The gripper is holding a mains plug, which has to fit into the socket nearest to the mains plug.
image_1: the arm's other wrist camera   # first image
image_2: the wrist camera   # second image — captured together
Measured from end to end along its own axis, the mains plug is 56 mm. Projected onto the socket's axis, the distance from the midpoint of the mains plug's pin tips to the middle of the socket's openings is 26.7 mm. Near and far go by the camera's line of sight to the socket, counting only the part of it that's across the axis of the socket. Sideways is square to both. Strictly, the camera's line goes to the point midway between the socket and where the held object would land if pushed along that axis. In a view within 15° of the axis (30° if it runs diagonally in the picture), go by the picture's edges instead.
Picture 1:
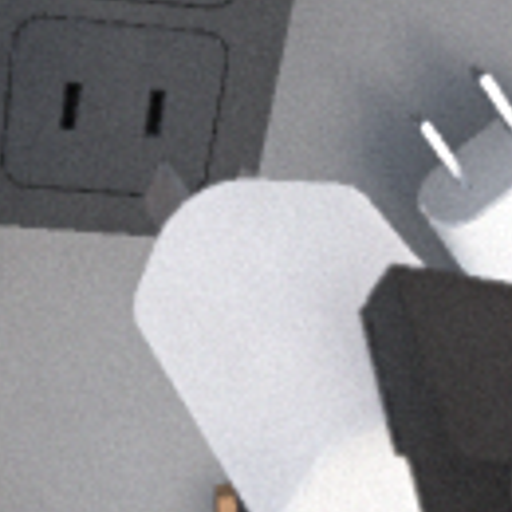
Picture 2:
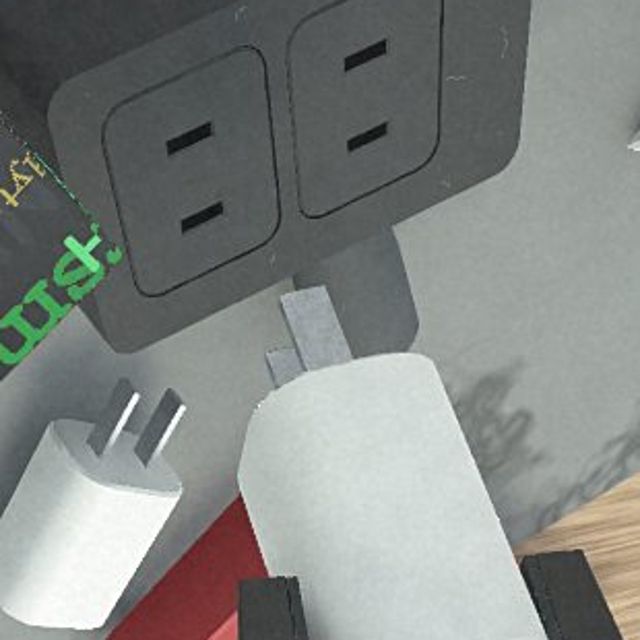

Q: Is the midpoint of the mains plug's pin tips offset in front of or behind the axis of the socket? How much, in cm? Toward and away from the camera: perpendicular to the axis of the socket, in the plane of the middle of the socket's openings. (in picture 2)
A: Behind, 0.62 cm
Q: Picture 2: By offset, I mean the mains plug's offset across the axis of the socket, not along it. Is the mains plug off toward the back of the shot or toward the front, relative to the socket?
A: Toward the back
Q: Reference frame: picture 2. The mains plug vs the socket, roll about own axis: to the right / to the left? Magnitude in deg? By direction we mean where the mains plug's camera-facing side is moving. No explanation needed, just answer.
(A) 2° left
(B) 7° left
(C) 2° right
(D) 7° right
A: D
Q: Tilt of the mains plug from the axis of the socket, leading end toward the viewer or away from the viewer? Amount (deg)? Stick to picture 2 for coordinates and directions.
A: Toward, 8°
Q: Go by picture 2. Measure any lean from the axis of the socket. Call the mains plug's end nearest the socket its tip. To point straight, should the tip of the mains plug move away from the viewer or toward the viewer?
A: away
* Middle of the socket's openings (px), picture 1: (113, 111)
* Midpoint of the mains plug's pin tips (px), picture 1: (196, 184)
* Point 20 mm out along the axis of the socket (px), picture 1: (134, 158)
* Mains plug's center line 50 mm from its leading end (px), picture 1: (384, 449)
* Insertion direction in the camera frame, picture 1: [-0.12, -0.55, 0.83]
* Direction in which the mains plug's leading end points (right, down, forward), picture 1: [-0.36, -0.71, 0.61]
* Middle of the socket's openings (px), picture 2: (197, 180)
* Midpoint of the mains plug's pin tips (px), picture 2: (292, 321)
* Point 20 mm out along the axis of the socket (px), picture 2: (266, 249)
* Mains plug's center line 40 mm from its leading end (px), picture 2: (389, 581)
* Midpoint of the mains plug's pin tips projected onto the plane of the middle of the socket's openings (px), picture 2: (201, 226)
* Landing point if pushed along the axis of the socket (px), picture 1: (161, 119)
